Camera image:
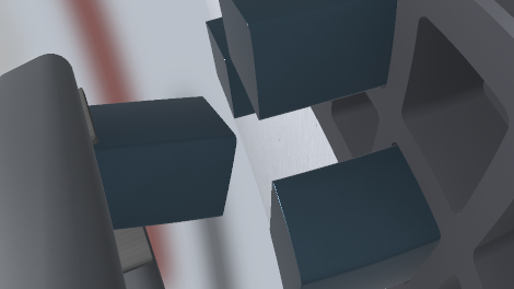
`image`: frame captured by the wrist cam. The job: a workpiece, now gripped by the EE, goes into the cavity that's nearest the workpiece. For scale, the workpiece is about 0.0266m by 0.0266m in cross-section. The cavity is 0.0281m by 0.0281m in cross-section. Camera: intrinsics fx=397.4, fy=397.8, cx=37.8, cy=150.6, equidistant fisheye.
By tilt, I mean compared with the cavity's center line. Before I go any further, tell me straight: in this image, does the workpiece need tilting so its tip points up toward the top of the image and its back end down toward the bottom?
Yes
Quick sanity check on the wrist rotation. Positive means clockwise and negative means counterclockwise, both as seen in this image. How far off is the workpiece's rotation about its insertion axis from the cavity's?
-15°
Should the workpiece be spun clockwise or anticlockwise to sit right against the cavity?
clockwise
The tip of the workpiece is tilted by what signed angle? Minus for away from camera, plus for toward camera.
-20°
